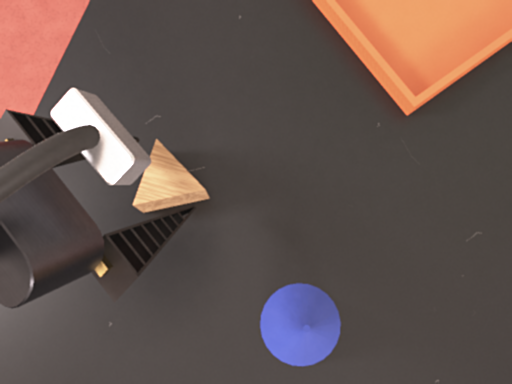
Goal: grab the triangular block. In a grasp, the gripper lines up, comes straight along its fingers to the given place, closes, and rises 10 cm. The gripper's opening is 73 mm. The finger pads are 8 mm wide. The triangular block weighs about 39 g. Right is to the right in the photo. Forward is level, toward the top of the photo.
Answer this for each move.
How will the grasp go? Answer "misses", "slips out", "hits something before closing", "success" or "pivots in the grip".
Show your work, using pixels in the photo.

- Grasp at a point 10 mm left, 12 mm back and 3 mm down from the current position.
Open fingertips: (126, 157) and (179, 222)
Their height above the table: 38 mm
Way in: clear.
The fingers overlap it by 4 mm from their tips.
They meet a corner or a slope.
That's too steep for friction to hold.
Answer: slips out
